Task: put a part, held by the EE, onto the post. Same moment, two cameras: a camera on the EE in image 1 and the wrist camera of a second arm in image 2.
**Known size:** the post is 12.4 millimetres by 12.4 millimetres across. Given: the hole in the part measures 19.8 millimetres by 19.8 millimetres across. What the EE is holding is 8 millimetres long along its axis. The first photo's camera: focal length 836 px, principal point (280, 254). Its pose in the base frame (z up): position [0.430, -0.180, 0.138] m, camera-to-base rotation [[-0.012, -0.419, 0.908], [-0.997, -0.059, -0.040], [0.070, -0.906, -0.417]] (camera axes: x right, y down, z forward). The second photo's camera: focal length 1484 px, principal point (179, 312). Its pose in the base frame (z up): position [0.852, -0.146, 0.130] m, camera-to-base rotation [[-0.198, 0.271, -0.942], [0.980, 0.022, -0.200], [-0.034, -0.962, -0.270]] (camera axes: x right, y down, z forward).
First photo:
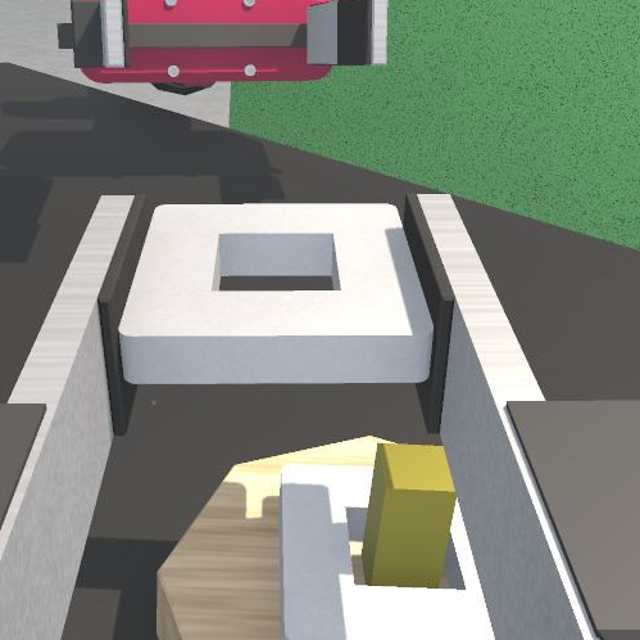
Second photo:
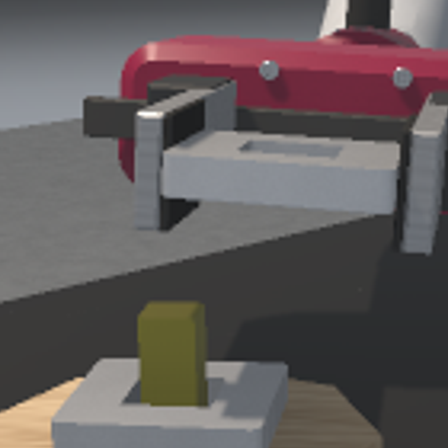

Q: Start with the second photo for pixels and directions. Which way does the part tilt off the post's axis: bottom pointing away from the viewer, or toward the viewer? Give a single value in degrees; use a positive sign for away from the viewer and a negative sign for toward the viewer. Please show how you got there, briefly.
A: If it were straight, the part would be seen about 79° from end-on
It's seen about 81° from end-on
Its top leans 81 - 79 = 2° away from the viewer, so its bottom points toward the viewer
So: -2
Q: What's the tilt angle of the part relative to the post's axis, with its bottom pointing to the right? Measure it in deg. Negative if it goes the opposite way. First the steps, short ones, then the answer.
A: Bottom at (288, 189)
10 mm back along its center line: (292, 140)
If it were straight, that would be at (288, 141)
The difference has a component of 3.9 px to the right
At about 4.94 px/mm, that's 3.9 / 4.94 = 0.8 mm
Its top leans asin(0.8 / 10) = 5° that way, so its bottom points to the left
So: -5
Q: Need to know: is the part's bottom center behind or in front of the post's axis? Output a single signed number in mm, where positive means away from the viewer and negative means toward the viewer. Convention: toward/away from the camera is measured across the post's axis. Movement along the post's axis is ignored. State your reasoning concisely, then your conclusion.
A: The second photo: bottom at (288, 189), post at (171, 310)
The first photo: bottom at (276, 304), post at (416, 466)
Let g be the gap along the axis, d the offset away from the second photo's camera, and s the offset to the right in the second photo
s ≈ 25.3 mm
In the second photo it looks 23.8 mm out along the axis: 0.96 g + 0.27 d - 0.01 s = 23.8
In the first photo it looks 21.1 mm out along the axis: 0.79 g - 0.55 d - 0.26 s = 21.1
Solving: g = 27.9 mm, d = -10.2 mm
So: -10.2
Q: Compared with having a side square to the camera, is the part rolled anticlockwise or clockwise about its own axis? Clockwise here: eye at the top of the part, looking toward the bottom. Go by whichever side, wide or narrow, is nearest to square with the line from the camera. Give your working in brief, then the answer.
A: Across its bottom, its midline runs from (181, 181) to (398, 198)
Square to the camera, that would run from (180, 183) to (398, 196)
So it's rolled about 7° clockwise
So: clockwise
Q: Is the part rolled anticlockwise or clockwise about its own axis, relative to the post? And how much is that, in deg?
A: 0°
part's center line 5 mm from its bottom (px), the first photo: (276, 278)
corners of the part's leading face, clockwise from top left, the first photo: (159, 244), (392, 243), (431, 384), (121, 385)
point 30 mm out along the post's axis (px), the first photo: (441, 318)
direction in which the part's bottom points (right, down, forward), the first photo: [0.00, 0.89, 0.46]
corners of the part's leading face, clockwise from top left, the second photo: (158, 197), (201, 167), (405, 182), (391, 215)
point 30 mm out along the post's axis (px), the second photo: (166, 173)
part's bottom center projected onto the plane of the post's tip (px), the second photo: (290, 320)
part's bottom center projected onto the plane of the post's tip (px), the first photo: (266, 439)
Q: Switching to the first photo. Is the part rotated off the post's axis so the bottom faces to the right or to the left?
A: right
